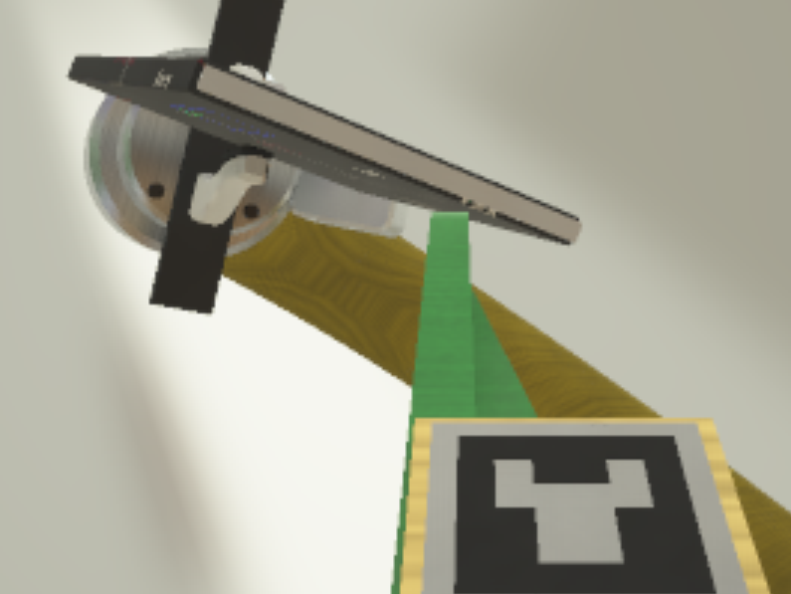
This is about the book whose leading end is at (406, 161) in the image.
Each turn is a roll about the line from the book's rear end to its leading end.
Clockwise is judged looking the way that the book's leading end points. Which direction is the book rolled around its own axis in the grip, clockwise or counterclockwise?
Counterclockwise
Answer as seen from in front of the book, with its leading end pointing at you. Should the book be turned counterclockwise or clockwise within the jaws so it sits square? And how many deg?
7° counterclockwise
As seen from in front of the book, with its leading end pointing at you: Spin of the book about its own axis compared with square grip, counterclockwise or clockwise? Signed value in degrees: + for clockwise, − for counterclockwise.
7
